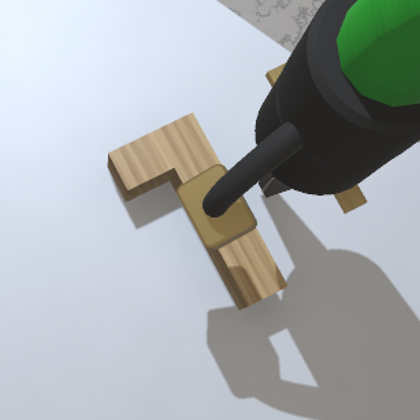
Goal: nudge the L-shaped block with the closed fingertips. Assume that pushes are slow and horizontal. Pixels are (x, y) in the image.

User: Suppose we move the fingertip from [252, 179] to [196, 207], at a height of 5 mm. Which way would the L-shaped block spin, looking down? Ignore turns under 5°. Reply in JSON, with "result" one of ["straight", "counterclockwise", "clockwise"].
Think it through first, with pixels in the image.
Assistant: In the image, it goes mostly left.
The center of mass is at [200, 202]. Projected to the push's height, it's at [197, 206].
The push's line passes through the center of mass.
Pushing left, through the center of mass, slides it with almost no turn.
Answer: {"result": "straight"}
